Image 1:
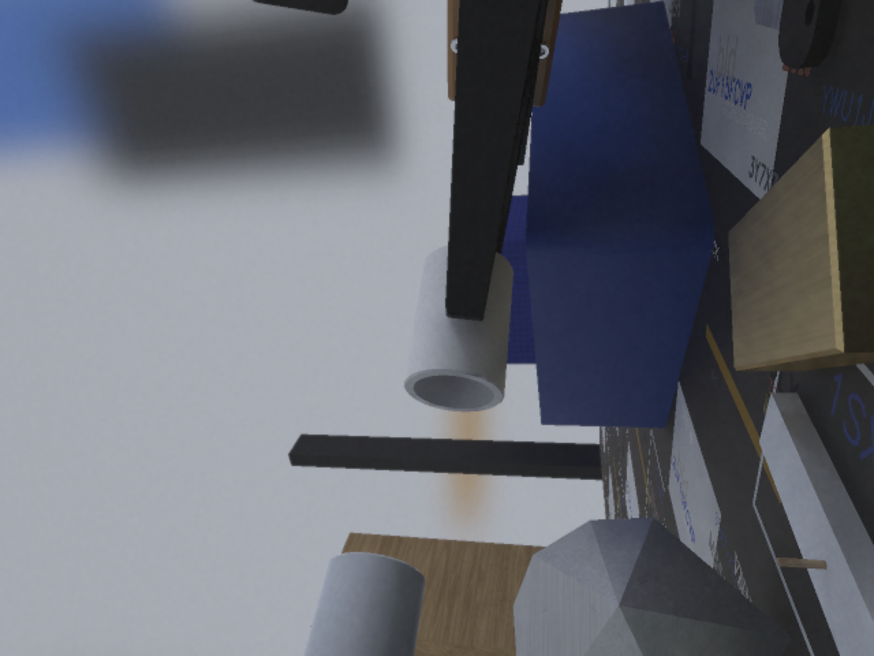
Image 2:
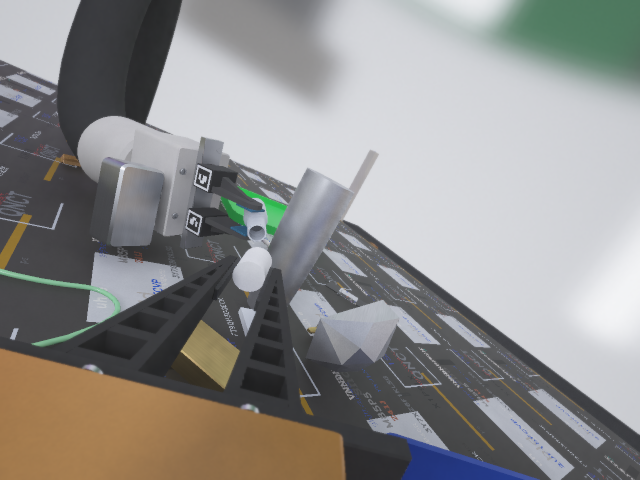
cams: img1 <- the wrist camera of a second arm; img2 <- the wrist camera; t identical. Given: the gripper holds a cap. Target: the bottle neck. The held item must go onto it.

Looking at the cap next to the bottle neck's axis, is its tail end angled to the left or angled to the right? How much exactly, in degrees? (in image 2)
Left, 12°

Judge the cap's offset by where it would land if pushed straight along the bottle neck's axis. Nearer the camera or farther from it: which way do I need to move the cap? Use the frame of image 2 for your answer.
Nearer the camera.

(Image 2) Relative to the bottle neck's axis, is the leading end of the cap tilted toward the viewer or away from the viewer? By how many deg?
Away, 5°
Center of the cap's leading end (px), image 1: [453, 393]
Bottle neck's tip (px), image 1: [377, 572]
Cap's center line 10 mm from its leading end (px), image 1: [460, 338]
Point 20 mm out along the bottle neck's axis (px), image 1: [405, 435]
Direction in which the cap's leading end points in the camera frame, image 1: [-0.12, 0.86, -0.49]
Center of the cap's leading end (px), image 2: [257, 260]
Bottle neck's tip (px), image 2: [257, 233]
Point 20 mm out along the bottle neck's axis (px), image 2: [258, 244]
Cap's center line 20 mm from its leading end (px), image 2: [250, 274]
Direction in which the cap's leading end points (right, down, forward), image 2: [0.00, -0.28, 0.96]
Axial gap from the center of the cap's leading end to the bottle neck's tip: 29.5 mm
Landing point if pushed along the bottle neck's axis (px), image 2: [256, 241]
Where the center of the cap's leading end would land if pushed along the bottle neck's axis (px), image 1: [424, 582]
